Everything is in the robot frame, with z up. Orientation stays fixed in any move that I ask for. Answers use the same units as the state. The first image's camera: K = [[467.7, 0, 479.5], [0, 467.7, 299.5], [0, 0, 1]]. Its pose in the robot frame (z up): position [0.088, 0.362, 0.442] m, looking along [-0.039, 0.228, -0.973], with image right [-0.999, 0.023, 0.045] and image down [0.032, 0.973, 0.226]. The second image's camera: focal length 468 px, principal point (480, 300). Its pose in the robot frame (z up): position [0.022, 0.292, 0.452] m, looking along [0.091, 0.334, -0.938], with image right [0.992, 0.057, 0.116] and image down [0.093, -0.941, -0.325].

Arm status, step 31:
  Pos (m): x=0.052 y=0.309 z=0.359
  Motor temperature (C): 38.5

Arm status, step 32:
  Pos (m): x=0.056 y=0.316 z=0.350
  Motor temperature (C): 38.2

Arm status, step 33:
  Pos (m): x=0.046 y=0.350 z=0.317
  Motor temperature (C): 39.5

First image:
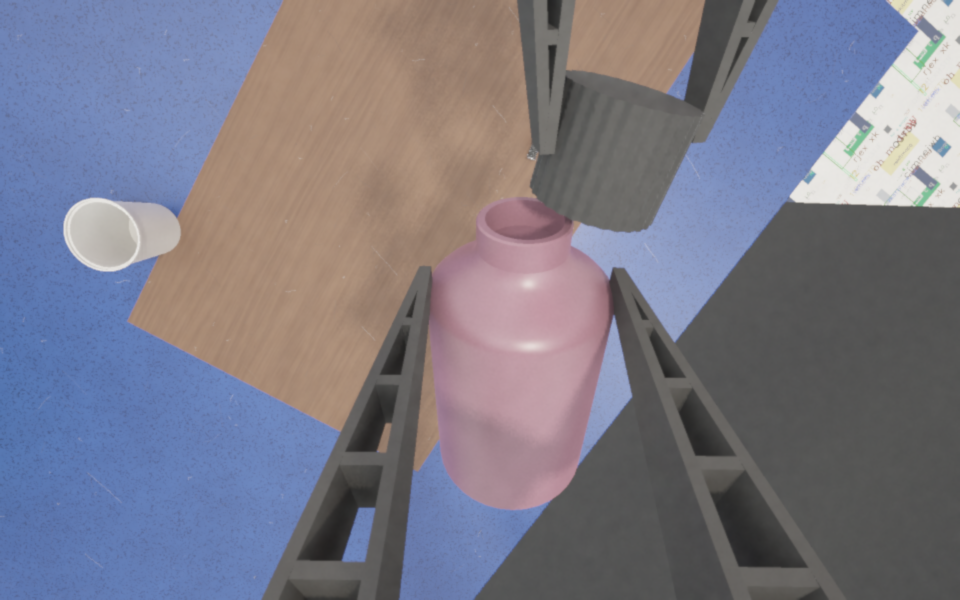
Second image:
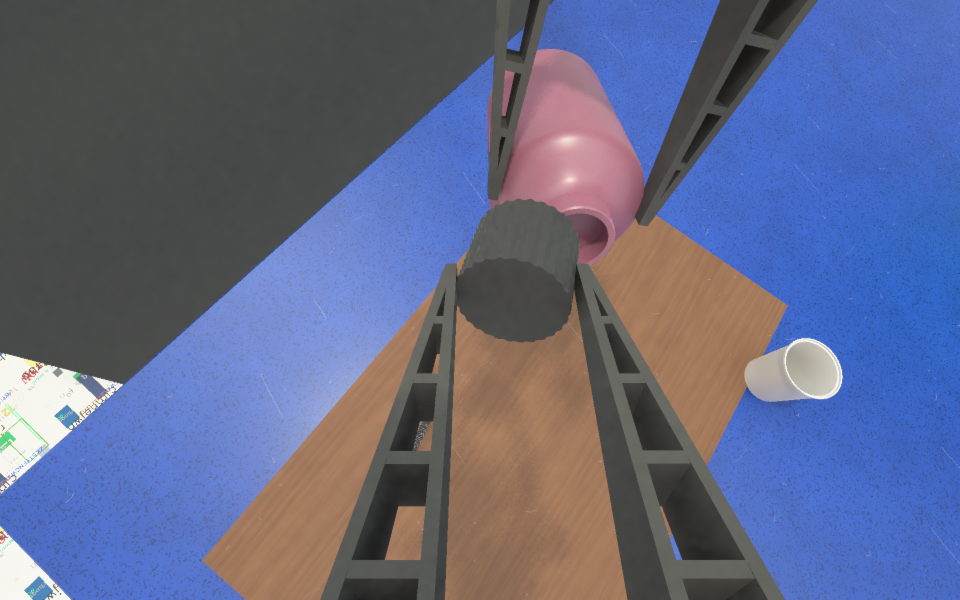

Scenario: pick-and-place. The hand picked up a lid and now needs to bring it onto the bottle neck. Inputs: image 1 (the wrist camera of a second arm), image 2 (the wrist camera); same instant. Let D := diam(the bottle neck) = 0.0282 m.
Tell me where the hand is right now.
x=0.046 y=0.350 z=0.317

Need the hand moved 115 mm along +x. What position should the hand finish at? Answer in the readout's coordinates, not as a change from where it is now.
x=0.161 y=0.350 z=0.317
